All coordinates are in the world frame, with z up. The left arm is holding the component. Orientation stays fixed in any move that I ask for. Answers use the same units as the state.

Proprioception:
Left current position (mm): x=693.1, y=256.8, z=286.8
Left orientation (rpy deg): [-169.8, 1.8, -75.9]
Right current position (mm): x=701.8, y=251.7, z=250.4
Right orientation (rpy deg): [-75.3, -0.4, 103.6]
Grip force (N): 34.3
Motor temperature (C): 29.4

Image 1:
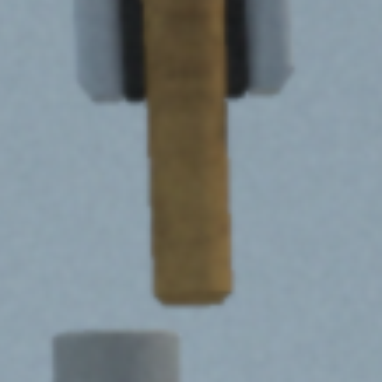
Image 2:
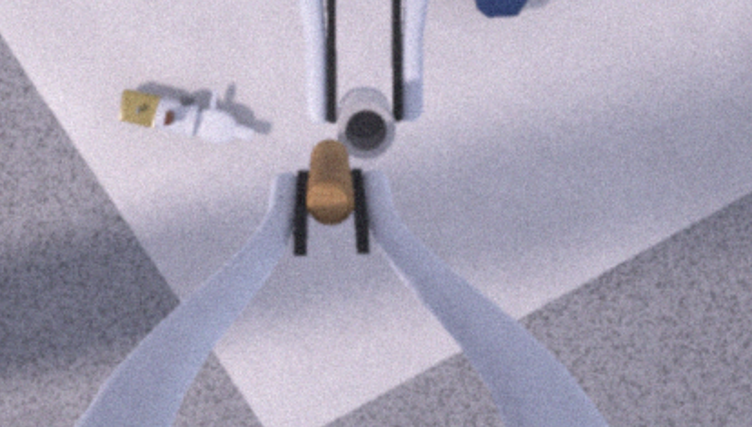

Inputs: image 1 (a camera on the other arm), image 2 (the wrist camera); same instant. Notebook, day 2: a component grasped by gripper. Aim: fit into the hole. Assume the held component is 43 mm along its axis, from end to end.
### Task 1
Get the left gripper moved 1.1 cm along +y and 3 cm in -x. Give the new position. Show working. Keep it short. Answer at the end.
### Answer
Now at x=693.1, y=256.8, z=286.8
Move by x=-30.0, y=11.0, z=0.0
x: 693.1 - 30.0 = 663.1
y: 256.8 + 11.0 = 267.8
z: 286.8 + 0.0 = 286.8
Answer: x=663.1, y=267.8, z=286.8
